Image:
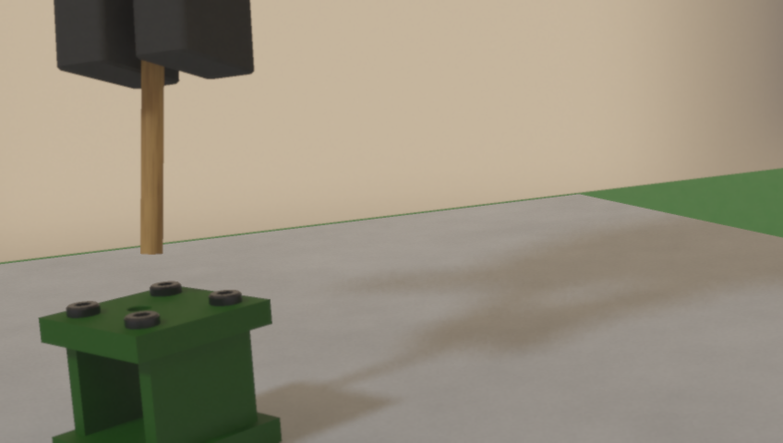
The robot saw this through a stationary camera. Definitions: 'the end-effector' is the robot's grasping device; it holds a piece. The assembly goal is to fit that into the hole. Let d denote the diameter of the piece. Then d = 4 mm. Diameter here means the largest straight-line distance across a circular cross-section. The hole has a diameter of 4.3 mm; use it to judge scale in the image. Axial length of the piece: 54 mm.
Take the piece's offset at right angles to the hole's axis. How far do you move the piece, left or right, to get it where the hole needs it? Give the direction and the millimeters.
3.0 mm left
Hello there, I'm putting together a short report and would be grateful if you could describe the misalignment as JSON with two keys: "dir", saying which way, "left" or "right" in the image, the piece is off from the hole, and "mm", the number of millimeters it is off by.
{"dir": "right", "mm": 3.0}
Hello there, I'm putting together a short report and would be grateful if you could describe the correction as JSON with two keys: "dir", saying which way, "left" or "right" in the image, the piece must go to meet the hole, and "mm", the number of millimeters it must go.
{"dir": "left", "mm": 3.0}
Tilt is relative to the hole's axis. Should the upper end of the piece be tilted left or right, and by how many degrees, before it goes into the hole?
Left, 6 degrees
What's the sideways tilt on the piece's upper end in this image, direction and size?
Right, 6°
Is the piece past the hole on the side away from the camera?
Yes
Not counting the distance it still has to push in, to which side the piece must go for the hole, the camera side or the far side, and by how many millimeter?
To the camera side, 6.3 mm.
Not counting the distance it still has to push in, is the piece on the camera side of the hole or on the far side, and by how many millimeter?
On the far side, 6.3 mm.
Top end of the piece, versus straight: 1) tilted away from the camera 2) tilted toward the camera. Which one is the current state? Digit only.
1
